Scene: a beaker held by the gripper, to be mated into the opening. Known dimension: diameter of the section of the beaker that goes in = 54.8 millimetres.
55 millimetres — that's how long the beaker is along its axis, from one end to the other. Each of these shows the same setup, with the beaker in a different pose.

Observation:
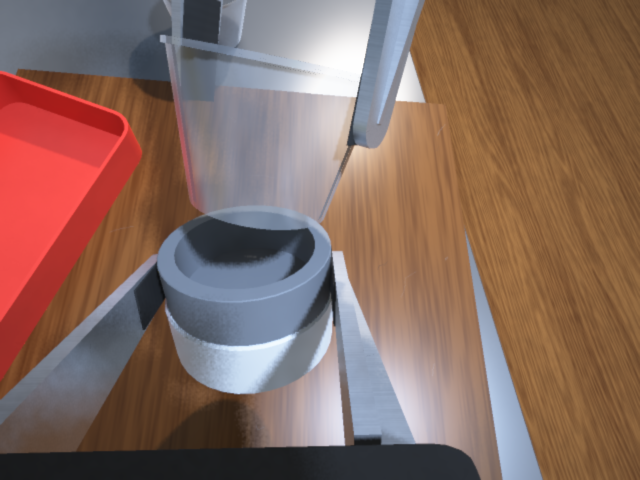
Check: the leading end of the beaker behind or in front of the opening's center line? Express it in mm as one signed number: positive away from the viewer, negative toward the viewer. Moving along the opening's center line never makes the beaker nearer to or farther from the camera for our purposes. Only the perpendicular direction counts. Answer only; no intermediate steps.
+1.1

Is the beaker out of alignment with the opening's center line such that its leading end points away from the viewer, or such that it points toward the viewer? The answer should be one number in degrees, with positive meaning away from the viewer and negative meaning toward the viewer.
-8

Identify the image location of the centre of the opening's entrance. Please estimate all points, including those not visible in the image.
x=246, y=244

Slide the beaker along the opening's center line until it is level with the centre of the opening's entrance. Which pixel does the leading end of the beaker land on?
x=262, y=241

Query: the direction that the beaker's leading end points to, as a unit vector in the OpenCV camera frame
[-0.18, 0.91, 0.38]

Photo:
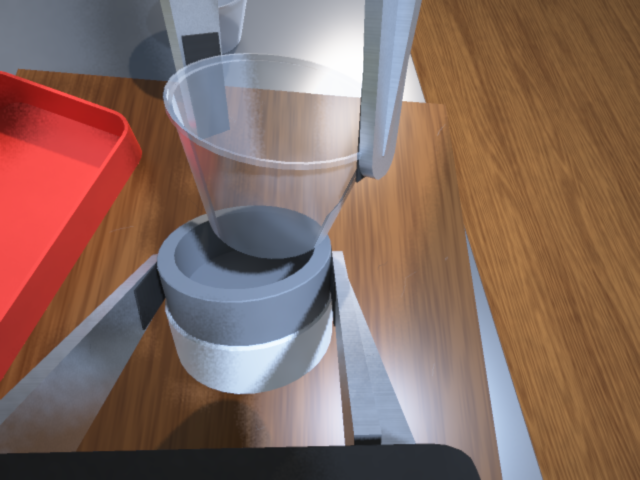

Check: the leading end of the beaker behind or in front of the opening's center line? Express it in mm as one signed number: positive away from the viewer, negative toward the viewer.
+12.7

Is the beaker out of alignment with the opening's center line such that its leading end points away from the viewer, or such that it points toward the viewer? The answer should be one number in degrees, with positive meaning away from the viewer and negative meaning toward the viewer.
+14

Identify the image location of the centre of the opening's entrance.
x=246, y=244

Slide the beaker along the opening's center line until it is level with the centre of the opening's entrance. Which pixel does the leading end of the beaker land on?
x=272, y=227

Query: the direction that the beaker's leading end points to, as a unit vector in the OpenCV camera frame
[-0.15, 0.68, 0.71]

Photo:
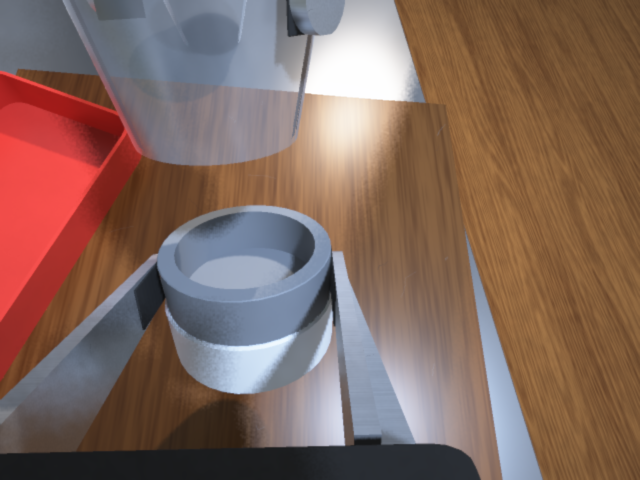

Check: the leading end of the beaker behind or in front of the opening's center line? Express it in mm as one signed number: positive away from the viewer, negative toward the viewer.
-5.6

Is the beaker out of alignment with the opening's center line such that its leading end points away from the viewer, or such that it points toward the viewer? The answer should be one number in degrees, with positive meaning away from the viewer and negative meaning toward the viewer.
0

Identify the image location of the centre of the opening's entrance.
x=246, y=244

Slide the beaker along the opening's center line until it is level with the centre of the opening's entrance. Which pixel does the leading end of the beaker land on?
x=235, y=253

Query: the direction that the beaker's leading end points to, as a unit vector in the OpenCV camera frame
[-0.01, 0.83, 0.55]

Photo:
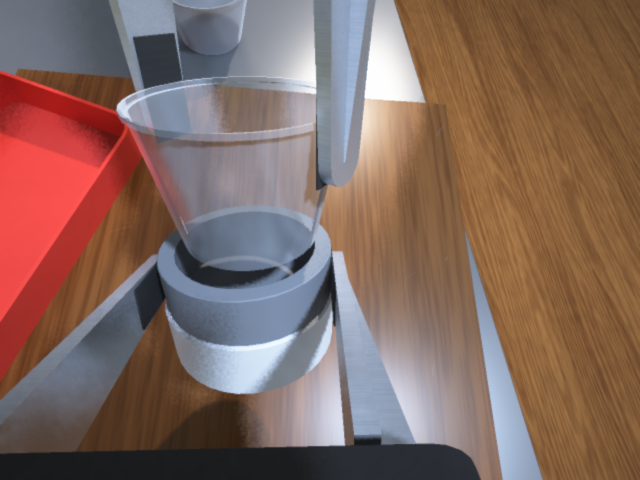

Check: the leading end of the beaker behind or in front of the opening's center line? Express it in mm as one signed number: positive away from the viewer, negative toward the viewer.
+0.1

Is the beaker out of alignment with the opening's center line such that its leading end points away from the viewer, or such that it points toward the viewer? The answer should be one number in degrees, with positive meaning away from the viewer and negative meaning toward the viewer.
0

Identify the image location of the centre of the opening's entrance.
x=246, y=244

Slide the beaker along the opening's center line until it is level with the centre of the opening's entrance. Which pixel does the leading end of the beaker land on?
x=253, y=243

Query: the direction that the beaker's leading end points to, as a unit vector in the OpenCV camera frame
[-0.01, 0.83, 0.55]

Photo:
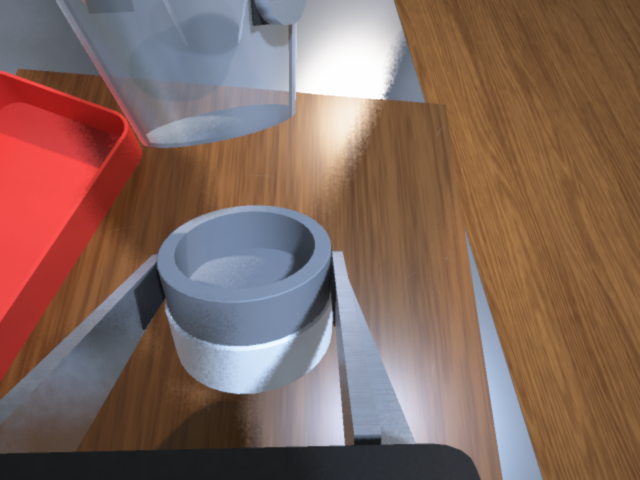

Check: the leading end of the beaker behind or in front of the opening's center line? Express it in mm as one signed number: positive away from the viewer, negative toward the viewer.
+1.2

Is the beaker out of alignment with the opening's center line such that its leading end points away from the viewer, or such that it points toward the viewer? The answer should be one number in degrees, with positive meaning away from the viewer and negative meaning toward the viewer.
-6

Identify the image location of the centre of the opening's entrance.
x=246, y=244

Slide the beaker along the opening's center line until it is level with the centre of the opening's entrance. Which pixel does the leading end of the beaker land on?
x=236, y=244

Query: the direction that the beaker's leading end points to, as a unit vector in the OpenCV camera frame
[0.15, 0.86, 0.48]

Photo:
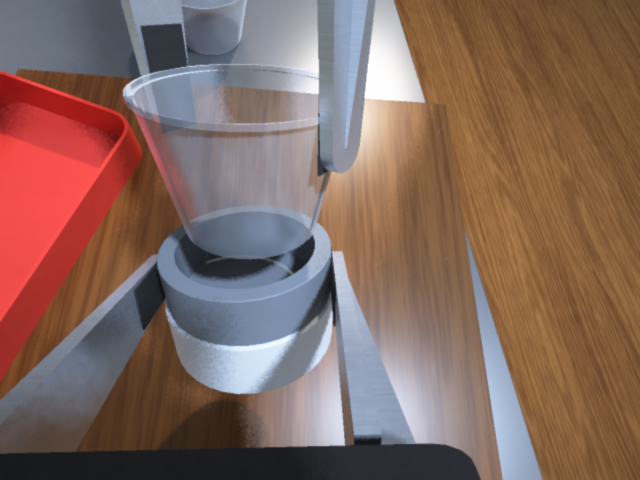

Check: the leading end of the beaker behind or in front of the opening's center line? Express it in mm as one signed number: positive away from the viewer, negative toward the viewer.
+4.3

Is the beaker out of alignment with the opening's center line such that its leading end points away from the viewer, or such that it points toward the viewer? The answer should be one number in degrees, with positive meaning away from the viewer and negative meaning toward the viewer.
+2

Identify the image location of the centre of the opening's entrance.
x=246, y=244

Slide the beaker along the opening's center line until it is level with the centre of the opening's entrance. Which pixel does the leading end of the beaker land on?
x=254, y=238

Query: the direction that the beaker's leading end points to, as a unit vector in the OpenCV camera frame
[-0.05, 0.81, 0.58]

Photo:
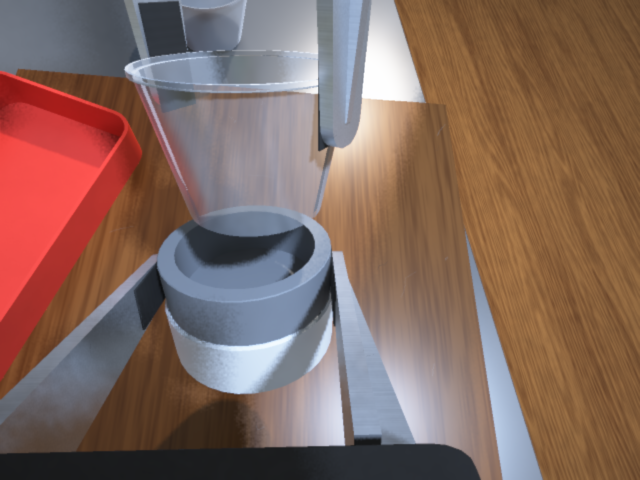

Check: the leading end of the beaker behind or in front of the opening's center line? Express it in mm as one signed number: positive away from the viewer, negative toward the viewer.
+6.7

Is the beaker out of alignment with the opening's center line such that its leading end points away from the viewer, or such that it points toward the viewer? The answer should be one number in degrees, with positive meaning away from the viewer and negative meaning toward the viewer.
-1

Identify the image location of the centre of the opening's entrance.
x=246, y=244

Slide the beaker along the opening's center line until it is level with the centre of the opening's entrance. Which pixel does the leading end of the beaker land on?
x=259, y=235

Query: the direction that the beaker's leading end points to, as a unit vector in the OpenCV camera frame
[-0.01, 0.84, 0.54]

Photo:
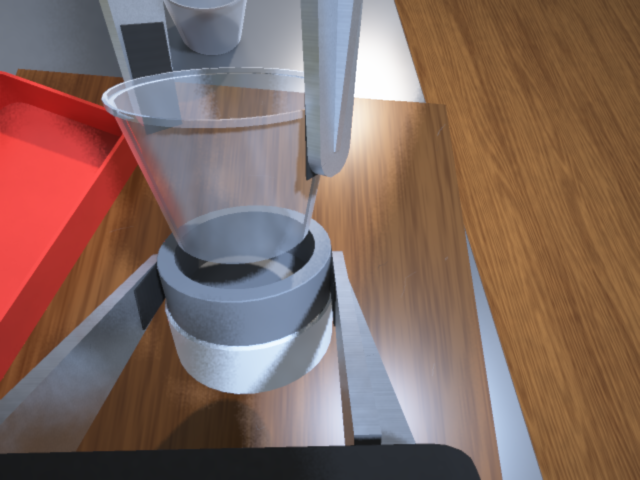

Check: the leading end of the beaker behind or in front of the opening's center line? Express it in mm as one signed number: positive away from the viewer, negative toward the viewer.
0.0

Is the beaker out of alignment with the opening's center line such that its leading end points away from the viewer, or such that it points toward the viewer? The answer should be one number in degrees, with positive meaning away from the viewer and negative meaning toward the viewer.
0

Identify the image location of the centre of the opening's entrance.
x=246, y=244

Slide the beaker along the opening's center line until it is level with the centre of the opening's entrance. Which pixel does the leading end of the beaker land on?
x=246, y=244

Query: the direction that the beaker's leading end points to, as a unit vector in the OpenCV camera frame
[-0.01, 0.83, 0.55]
